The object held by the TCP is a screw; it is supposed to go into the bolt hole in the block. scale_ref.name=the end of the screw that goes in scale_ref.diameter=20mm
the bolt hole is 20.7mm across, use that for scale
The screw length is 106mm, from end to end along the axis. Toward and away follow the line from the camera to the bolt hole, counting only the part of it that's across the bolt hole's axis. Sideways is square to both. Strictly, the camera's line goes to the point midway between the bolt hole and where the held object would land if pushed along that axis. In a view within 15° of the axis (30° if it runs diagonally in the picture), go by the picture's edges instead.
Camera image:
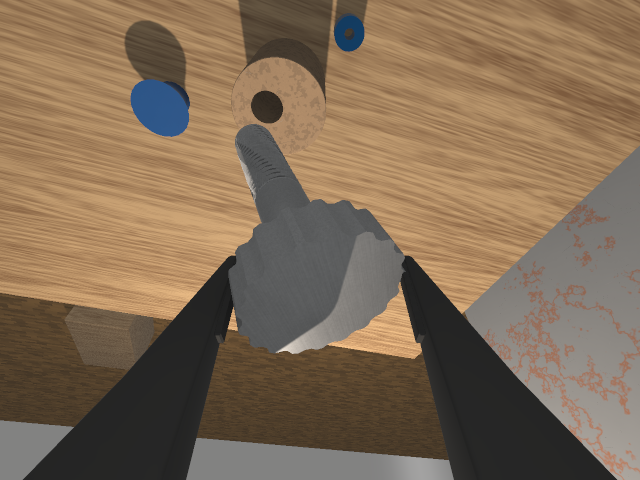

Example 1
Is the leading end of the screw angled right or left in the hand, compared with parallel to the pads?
left
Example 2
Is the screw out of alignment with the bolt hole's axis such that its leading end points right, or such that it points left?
left
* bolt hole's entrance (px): (267, 107)
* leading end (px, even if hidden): (253, 142)
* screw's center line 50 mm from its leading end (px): (277, 192)
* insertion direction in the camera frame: [0.00, -0.66, 0.75]
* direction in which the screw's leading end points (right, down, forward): [-0.34, -0.63, 0.70]
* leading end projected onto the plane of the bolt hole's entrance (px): (267, 107)
